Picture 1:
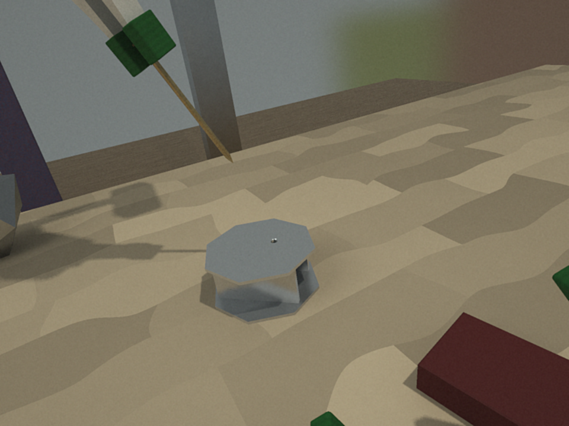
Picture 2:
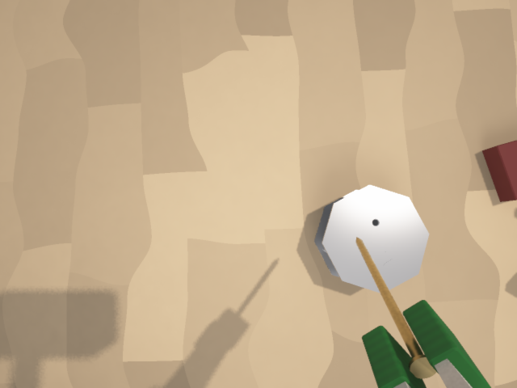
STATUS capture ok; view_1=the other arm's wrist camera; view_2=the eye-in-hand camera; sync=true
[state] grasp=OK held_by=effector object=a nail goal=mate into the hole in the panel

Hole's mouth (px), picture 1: [274, 240]
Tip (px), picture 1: [233, 162]
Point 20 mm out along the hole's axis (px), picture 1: [269, 210]
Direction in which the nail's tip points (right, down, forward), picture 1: [0.52, 0.69, 0.50]
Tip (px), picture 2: [356, 237]
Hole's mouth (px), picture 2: [375, 222]
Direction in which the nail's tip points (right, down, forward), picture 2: [0.05, -0.33, 0.94]
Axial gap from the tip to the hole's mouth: 44.0 mm
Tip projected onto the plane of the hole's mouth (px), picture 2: [334, 235]
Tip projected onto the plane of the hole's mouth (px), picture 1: [246, 227]
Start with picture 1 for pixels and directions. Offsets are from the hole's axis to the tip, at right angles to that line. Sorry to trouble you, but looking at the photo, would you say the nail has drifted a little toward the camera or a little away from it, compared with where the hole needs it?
away
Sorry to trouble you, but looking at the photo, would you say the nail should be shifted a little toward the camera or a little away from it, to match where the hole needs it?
toward
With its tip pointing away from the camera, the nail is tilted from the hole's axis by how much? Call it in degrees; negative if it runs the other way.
4.3
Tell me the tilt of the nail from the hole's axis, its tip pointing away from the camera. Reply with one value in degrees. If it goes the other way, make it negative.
4.3
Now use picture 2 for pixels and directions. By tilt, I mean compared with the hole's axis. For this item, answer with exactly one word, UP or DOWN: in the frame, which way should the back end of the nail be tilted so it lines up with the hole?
UP
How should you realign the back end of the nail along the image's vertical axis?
Tilt it up
